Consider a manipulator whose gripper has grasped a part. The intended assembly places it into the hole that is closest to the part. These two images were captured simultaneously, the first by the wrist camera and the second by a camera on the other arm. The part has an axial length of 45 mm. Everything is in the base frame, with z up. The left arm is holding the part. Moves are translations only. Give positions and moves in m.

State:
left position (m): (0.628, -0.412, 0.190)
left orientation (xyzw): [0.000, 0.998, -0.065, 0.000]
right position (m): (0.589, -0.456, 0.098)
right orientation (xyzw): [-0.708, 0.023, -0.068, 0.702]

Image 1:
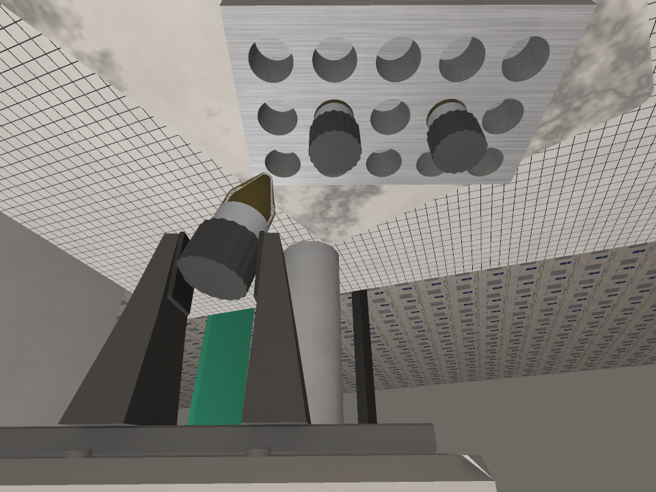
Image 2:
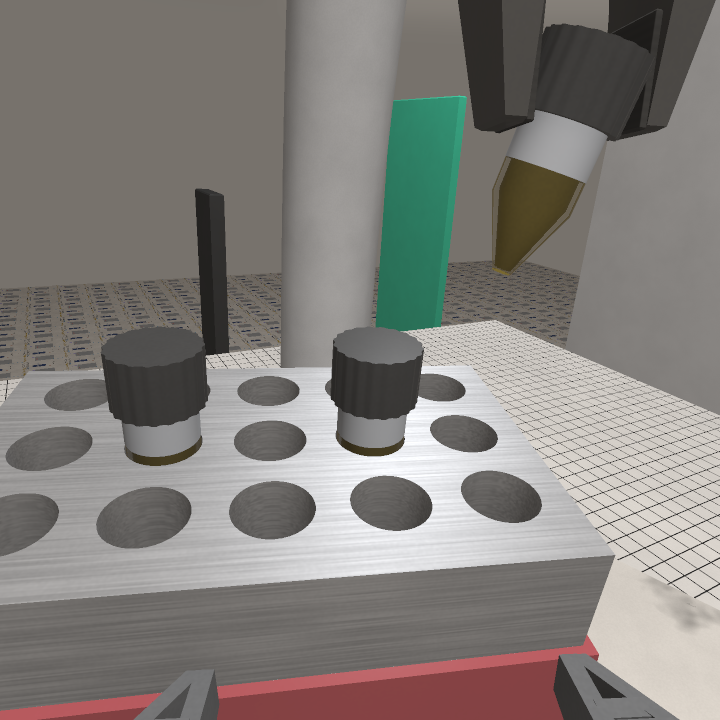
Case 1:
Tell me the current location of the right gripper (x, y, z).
(0.589, -0.456, 0.098)

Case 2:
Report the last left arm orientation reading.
[0.000, 0.998, -0.065, 0.000]
